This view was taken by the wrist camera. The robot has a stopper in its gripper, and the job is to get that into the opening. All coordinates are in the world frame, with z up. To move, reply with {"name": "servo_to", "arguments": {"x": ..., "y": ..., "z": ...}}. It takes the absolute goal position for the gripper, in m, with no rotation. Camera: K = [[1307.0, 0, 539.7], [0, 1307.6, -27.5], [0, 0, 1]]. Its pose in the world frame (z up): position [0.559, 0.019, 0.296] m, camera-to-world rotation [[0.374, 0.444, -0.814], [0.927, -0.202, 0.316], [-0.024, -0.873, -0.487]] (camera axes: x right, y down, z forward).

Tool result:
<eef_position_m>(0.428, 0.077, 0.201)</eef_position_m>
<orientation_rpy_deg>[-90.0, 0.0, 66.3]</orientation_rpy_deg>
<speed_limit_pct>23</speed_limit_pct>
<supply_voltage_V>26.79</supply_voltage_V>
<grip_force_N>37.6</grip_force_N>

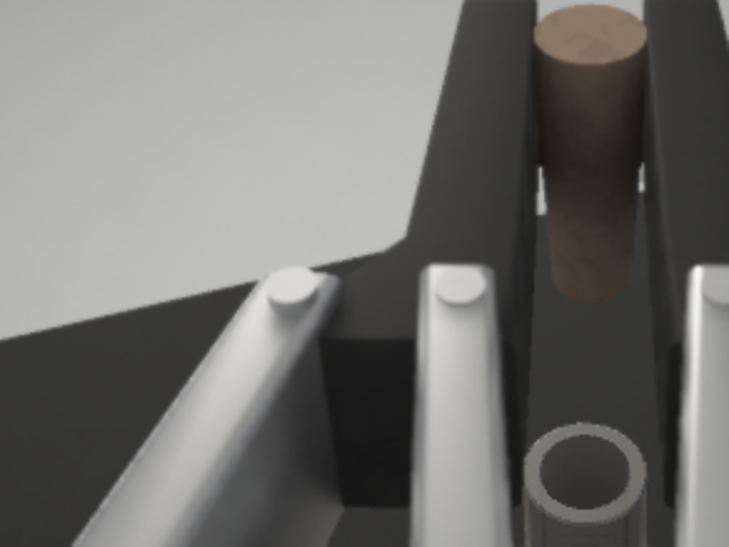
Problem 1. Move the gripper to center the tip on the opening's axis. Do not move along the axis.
{"name": "servo_to", "arguments": {"x": 0.429, "y": 0.075, "z": 0.201}}

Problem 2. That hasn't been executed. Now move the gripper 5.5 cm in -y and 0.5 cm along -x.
{"name": "servo_to", "arguments": {"x": 0.423, "y": 0.022, "z": 0.201}}

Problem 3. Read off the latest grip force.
37.6 N
